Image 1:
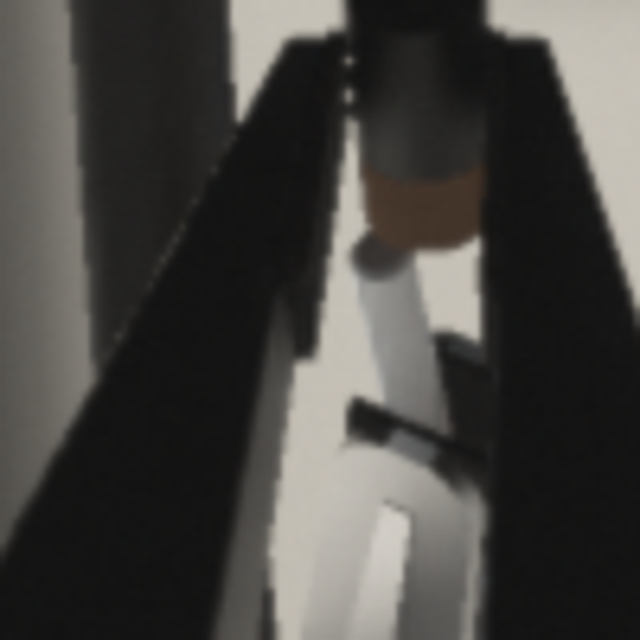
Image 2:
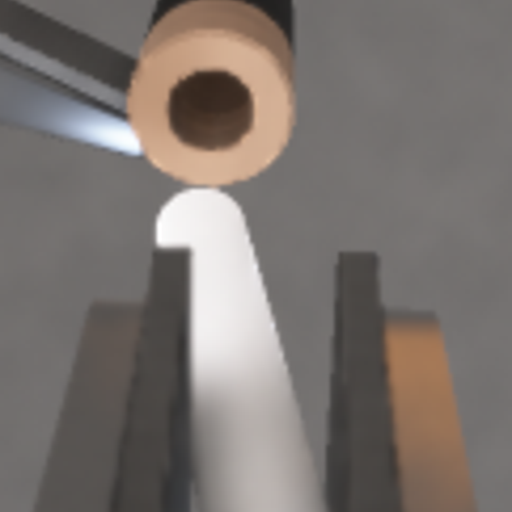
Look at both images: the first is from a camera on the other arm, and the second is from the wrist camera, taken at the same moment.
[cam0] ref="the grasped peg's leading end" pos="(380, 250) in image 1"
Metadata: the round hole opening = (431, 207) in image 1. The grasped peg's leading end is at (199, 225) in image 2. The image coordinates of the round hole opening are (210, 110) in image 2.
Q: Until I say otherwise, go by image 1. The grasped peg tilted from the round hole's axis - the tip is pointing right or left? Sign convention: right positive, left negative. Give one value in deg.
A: -4
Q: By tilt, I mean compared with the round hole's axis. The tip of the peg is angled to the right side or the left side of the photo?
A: It is angled to the left side.
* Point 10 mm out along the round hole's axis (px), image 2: (202, 165)
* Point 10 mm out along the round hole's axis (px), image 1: (437, 288)
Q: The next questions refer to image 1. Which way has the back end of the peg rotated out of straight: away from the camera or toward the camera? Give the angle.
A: Away from the camera, 7°
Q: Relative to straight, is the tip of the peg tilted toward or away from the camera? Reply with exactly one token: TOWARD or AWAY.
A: TOWARD
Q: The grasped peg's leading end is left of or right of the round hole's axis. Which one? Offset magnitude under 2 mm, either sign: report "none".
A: Left
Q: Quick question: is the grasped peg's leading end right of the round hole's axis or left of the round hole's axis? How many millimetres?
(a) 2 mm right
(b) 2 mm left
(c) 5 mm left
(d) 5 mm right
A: c
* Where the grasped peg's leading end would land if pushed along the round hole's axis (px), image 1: (374, 190)
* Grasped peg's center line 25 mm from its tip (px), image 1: (415, 403)
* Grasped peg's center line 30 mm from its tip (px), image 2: (259, 499)
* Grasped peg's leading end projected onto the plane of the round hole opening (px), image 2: (205, 182)
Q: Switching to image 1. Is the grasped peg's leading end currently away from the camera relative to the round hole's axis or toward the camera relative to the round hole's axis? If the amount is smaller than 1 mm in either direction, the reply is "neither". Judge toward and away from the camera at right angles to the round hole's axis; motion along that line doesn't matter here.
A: Away
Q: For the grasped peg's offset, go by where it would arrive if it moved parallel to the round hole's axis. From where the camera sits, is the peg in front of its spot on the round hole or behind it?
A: behind
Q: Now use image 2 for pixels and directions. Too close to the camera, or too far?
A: Too far.
